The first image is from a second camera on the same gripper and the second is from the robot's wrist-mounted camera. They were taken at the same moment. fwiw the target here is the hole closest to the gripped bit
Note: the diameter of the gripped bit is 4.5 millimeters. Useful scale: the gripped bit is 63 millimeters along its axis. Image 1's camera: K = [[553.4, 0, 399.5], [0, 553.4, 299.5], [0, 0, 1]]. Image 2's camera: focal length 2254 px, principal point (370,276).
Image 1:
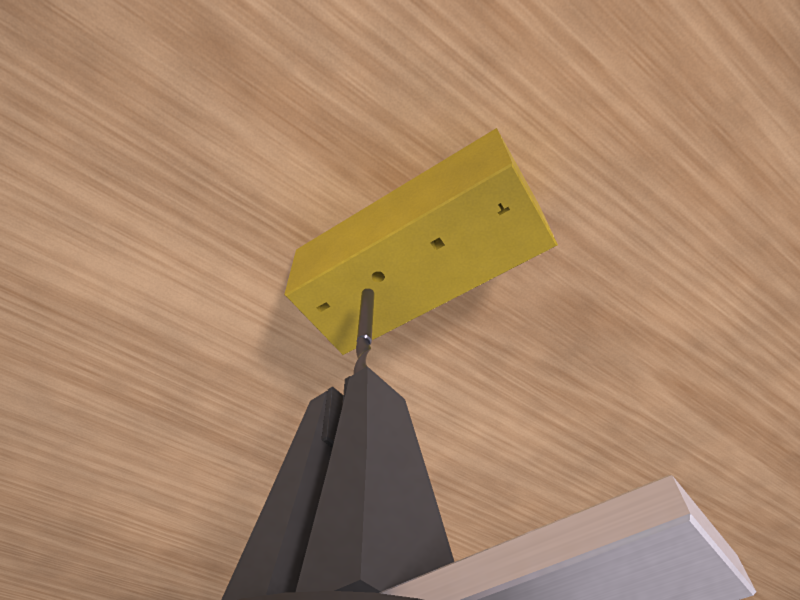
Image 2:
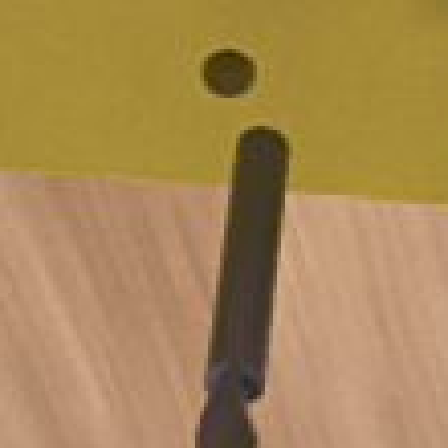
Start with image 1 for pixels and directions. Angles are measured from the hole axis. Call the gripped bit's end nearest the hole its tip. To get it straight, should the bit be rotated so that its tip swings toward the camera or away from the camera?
Toward the camera
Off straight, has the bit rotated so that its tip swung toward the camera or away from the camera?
Away from the camera
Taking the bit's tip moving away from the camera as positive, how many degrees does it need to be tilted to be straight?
-5°
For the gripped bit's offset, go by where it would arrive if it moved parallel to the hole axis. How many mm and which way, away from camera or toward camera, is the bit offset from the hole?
1.0 mm away from the camera.
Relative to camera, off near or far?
Far
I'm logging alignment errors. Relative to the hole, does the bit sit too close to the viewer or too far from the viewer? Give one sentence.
It sits too far from the viewer.
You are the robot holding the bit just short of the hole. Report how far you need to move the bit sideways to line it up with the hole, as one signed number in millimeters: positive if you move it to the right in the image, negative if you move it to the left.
+3.2 mm
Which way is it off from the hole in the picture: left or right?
Left
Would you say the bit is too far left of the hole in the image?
Yes
